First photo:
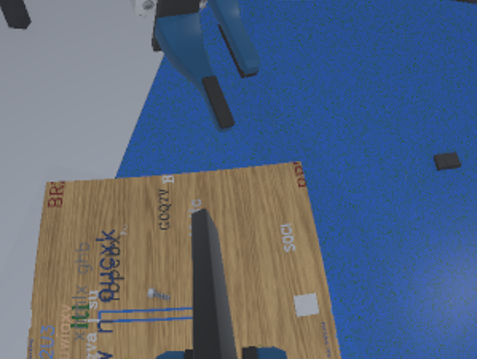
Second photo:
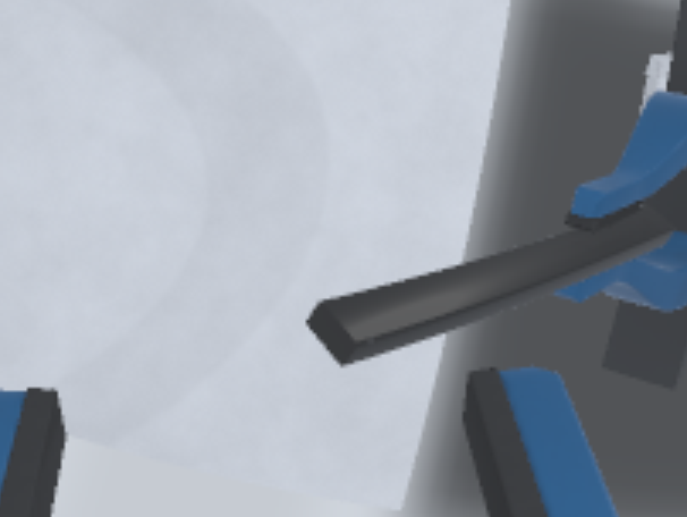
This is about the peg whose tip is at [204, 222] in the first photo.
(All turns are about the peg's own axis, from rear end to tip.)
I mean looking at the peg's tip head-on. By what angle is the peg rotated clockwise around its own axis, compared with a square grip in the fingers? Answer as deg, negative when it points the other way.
23
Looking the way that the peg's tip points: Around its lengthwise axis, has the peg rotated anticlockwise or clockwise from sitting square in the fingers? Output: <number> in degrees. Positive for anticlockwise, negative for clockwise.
23
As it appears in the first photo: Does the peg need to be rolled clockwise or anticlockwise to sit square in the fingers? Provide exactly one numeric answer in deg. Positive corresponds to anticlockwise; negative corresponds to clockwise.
-23
